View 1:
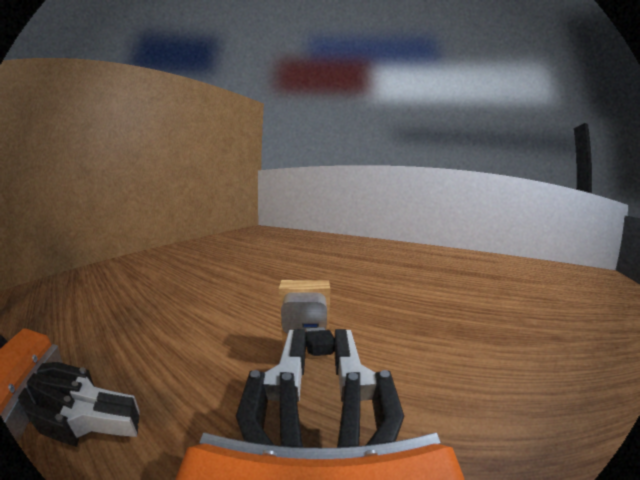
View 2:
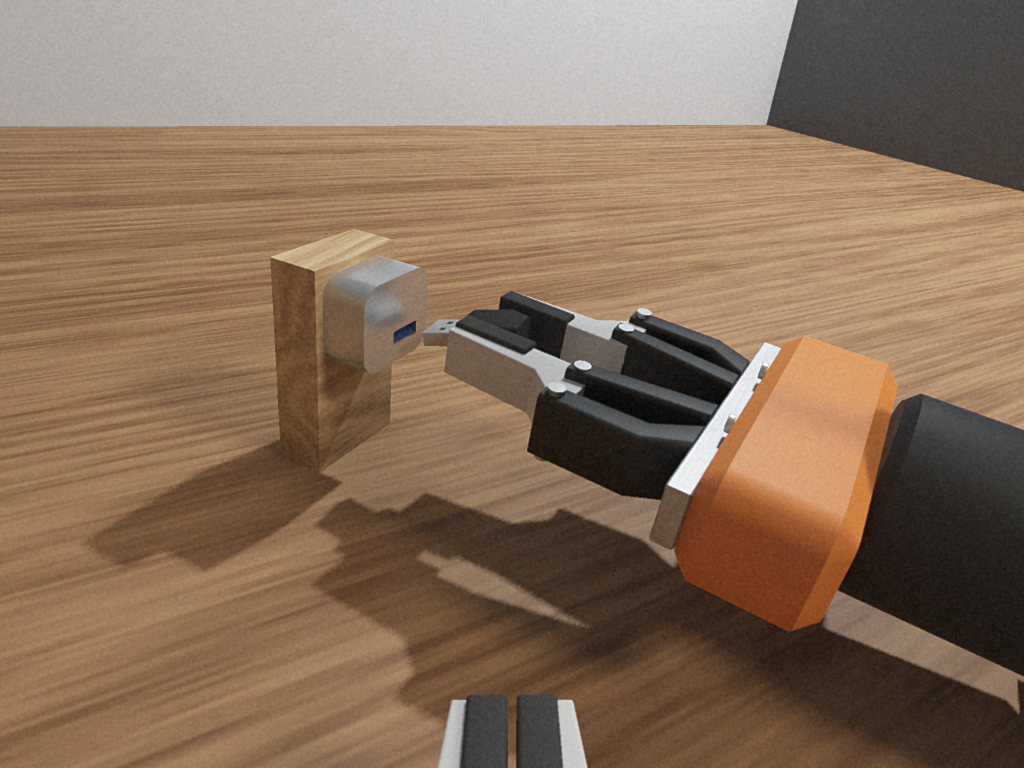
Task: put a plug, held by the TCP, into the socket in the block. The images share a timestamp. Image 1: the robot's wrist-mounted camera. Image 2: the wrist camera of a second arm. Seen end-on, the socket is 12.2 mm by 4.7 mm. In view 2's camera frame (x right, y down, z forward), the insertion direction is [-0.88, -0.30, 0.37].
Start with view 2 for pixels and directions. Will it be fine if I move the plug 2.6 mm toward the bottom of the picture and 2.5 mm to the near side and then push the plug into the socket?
No. Swing the plug's back end 16° toward the bottom of the picture, pivoting on its tip. Then make that move, and guide it straight in.

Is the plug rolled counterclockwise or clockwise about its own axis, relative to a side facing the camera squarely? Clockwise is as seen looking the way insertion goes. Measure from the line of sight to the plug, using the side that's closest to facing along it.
counterclockwise
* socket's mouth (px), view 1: (310, 326)
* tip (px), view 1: (315, 330)
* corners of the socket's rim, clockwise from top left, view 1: (301, 323), (318, 323), (318, 328), (301, 328)
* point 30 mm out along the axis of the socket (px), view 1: (310, 352)
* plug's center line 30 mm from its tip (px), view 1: (322, 349)
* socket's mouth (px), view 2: (404, 332)
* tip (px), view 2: (431, 332)
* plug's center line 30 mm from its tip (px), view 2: (520, 333)
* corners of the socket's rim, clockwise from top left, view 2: (393, 332), (416, 319), (415, 333), (393, 345)
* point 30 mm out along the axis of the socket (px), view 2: (488, 360)
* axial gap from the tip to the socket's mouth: 7.5 mm
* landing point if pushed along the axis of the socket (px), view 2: (411, 325)
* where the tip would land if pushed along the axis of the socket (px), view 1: (315, 324)
